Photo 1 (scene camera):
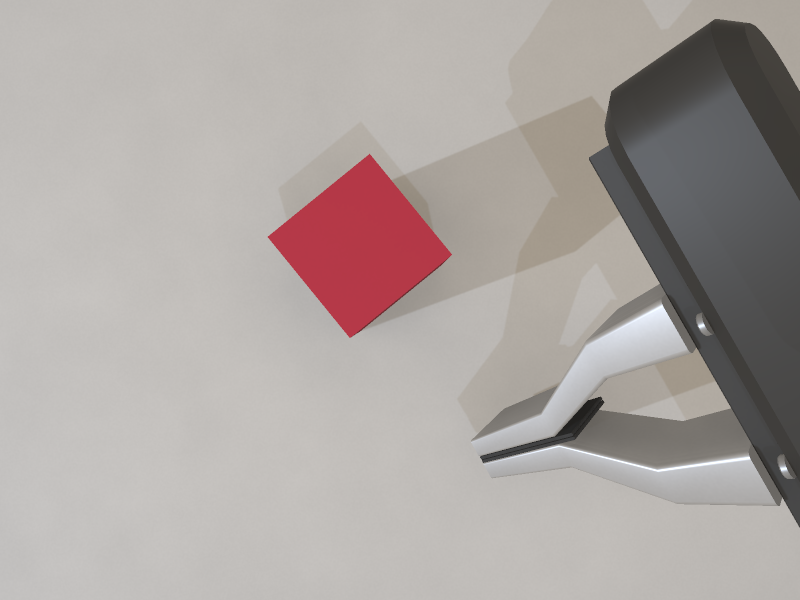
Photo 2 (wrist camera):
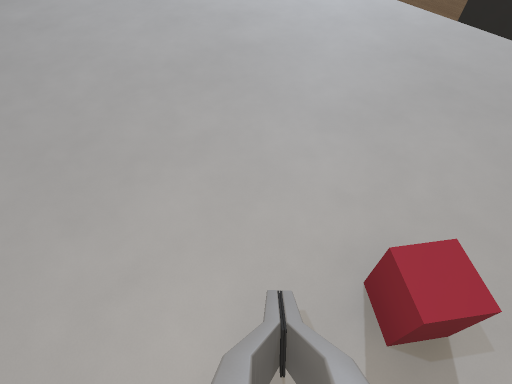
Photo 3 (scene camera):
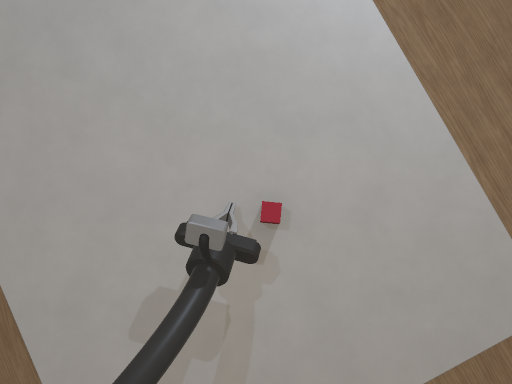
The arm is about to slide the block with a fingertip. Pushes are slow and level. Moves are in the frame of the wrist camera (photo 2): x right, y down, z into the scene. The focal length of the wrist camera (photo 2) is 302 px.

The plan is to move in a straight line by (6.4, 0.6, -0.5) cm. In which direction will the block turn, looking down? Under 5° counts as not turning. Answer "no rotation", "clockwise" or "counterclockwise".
counterclockwise

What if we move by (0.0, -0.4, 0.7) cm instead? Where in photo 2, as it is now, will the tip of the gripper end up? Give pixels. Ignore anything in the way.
(277, 296)
